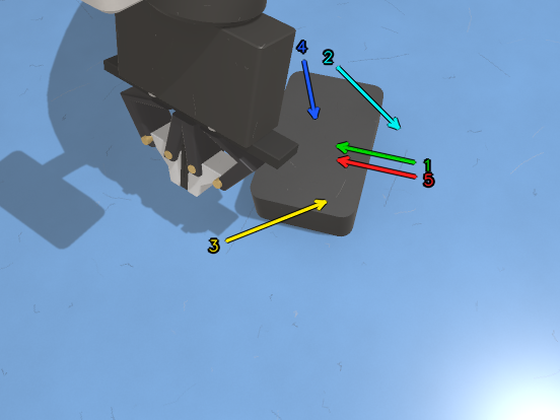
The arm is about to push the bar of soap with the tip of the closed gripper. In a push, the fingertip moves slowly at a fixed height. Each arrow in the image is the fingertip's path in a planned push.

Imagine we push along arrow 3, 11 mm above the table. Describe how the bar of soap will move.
It slides, and turns counterclockwise by about 20° (seen from above).
